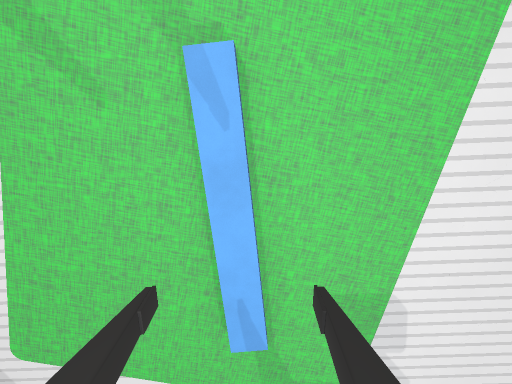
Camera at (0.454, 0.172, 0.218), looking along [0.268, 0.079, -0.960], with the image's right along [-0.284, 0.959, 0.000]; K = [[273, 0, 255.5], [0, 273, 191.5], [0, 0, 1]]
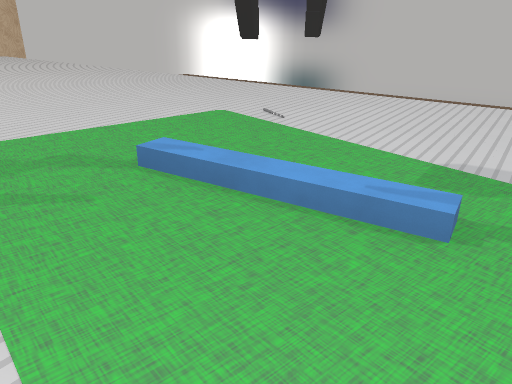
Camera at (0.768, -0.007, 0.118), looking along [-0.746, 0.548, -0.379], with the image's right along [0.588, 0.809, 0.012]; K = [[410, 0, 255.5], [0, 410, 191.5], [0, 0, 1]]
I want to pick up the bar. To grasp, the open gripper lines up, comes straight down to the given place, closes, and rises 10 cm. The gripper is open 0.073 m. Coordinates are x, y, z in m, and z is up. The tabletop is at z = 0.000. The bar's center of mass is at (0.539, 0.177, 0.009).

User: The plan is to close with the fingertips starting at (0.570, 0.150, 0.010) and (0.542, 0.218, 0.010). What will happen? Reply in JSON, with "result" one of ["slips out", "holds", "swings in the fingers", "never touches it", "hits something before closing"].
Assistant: {"result": "holds"}
